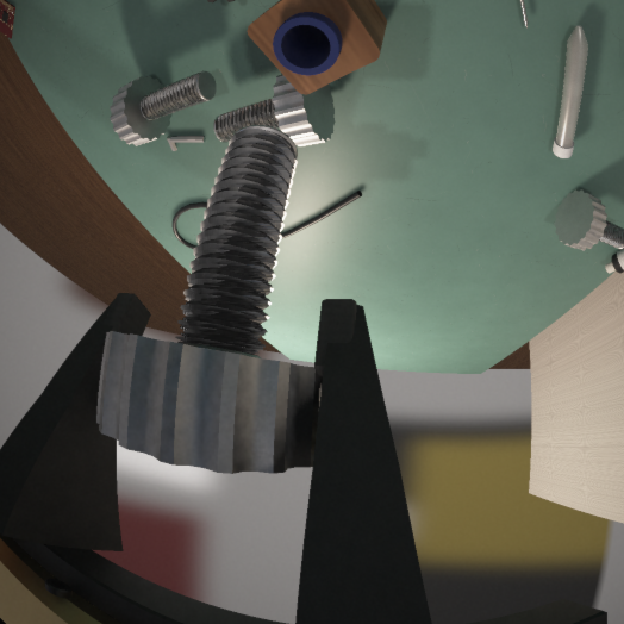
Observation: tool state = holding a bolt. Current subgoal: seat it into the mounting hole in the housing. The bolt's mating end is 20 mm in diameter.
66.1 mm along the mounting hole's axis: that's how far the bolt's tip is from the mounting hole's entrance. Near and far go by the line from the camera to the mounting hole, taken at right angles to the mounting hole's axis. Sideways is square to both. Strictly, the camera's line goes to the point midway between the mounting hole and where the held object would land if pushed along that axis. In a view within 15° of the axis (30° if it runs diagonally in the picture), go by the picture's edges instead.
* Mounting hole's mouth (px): (305, 47)
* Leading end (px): (264, 148)
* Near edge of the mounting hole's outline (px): (317, 28)
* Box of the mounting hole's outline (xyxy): [281, 24, 330, 68]
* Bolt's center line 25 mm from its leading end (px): (242, 227)
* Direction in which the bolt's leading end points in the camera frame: [0.04, -0.92, 0.39]
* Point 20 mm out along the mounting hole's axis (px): (291, 67)
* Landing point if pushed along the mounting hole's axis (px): (317, 50)

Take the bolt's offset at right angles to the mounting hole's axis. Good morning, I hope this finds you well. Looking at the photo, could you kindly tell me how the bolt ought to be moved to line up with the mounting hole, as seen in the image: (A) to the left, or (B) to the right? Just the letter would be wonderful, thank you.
A

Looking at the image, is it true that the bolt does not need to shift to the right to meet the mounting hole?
Yes

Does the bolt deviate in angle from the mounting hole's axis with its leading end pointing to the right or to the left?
Left

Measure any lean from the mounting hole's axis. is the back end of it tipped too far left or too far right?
right

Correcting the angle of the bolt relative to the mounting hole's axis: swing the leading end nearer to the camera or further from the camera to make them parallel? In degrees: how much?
Further, 3°

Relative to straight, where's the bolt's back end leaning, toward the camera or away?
It's leaning away from the camera.
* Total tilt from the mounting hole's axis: 7°
